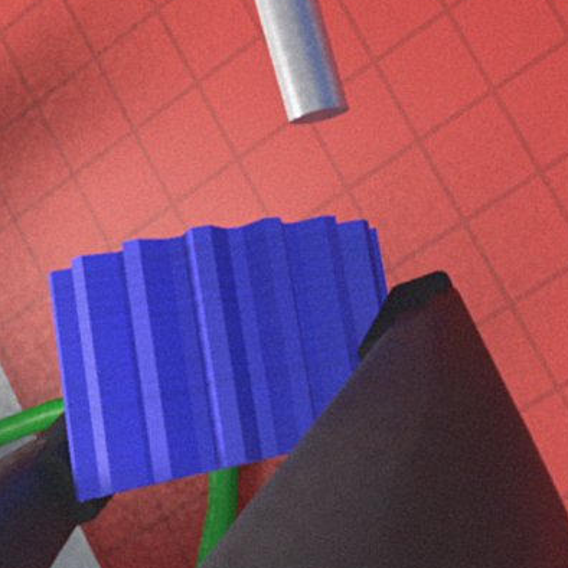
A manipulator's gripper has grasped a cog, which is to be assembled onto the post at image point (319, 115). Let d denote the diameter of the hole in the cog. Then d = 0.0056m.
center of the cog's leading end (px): [221, 255]
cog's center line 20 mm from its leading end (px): [251, 451]
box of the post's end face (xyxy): [289, 106, 349, 124]
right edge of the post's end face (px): [349, 109]
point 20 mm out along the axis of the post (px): [380, 329]
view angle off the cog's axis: 79°
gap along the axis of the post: 8.1 mm
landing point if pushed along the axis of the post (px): [200, 180]
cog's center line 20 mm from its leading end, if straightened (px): [273, 444]
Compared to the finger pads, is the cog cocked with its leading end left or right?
right
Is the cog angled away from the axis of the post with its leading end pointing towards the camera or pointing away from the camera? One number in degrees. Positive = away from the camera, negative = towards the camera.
5
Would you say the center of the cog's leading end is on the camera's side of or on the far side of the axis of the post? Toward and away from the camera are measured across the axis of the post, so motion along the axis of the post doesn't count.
far side
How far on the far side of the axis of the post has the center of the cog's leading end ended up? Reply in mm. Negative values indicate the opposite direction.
18.5
